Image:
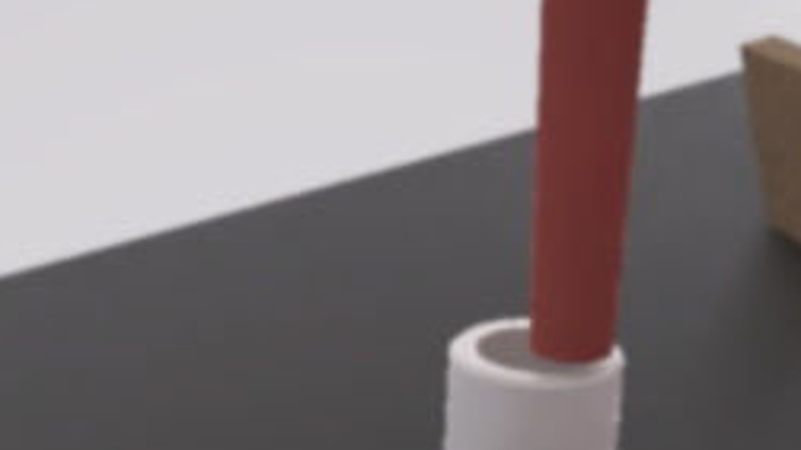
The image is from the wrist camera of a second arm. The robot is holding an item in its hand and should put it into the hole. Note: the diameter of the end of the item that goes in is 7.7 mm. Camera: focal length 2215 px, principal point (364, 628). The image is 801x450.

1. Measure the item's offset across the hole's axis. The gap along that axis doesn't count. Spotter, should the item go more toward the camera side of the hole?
No

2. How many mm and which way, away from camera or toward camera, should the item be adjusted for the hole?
2.6 mm away from the camera.

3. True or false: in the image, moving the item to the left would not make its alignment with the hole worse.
True
